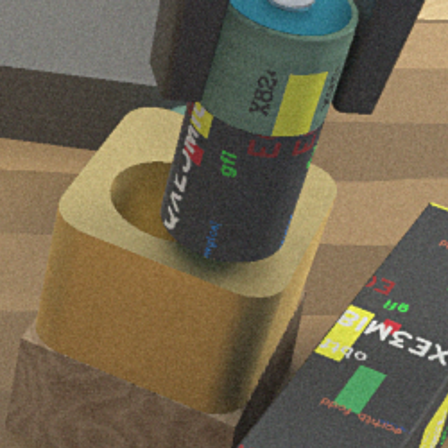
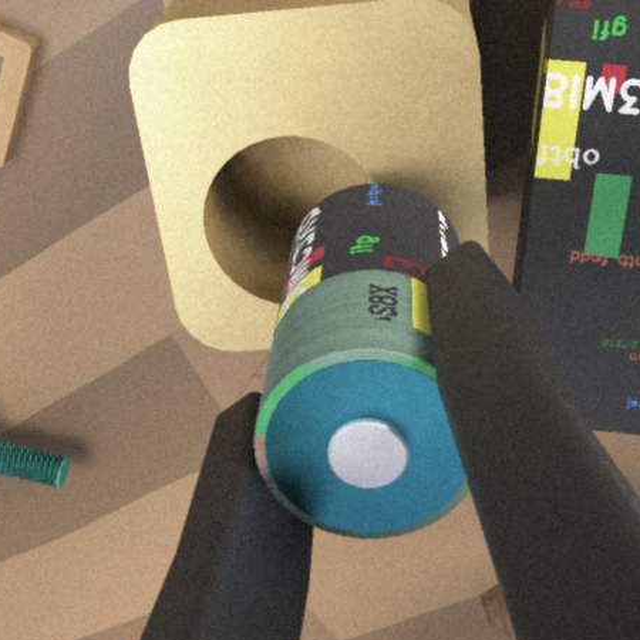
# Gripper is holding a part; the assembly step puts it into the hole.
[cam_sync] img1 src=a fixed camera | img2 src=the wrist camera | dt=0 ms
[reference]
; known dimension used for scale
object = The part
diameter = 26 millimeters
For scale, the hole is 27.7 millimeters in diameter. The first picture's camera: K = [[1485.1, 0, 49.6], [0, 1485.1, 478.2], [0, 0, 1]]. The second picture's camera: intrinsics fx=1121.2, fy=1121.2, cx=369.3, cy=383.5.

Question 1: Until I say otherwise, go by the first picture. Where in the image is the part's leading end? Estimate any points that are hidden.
(222, 223)
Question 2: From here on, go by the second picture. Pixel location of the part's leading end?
(376, 263)
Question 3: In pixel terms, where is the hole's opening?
(294, 224)
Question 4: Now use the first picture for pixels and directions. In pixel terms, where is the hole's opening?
(174, 201)
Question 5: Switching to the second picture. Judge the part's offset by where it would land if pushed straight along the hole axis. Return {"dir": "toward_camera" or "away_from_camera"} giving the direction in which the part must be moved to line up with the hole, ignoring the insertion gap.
{"dir": "toward_camera"}
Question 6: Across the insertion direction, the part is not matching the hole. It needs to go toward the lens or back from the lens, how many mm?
Toward the lens, 3.2 mm.
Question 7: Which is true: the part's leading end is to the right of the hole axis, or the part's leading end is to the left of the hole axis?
Right
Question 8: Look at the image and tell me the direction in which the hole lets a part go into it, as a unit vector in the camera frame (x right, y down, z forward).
[0.02, -0.51, 0.86]
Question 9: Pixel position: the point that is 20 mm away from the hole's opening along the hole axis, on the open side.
(282, 281)
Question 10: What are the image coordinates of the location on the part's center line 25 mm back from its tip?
(372, 343)
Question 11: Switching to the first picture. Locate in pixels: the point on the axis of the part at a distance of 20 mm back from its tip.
(247, 140)
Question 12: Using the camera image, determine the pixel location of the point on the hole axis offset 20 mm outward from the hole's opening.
(196, 119)
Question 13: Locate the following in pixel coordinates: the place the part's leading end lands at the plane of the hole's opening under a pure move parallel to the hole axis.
(218, 236)
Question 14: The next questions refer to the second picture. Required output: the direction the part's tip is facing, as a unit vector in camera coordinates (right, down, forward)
[0.02, -0.51, 0.86]
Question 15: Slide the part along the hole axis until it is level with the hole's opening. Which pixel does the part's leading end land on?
(376, 254)
